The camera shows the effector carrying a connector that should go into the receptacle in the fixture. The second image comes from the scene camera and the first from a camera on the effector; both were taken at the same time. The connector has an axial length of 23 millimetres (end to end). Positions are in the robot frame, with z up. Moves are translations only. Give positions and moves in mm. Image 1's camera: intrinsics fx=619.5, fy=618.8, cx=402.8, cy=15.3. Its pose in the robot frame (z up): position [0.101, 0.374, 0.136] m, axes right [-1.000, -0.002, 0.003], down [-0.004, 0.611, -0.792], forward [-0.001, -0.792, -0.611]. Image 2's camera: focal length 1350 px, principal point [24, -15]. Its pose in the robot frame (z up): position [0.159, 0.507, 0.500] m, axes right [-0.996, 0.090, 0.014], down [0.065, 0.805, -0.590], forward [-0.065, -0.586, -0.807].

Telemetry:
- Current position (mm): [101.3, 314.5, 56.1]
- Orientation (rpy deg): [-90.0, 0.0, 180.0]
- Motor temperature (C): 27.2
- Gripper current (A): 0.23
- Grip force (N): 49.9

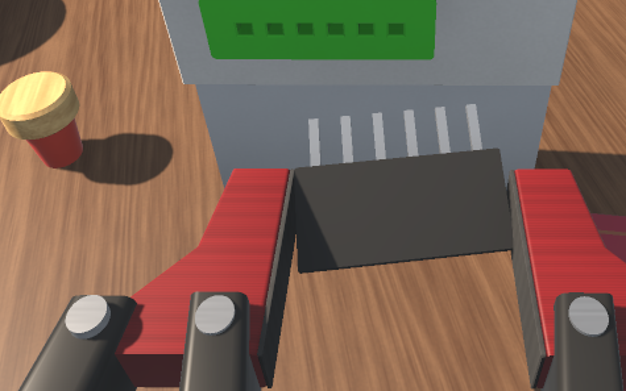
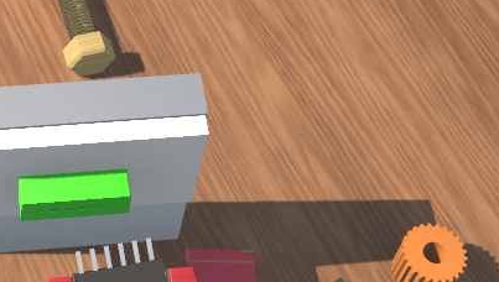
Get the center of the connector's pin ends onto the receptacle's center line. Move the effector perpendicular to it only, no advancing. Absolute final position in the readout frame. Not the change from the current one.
[113.6, 314.5, 64.3]

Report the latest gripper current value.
0.23 A

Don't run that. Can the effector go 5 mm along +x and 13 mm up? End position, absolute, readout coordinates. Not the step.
[106.3, 314.5, 69.1]
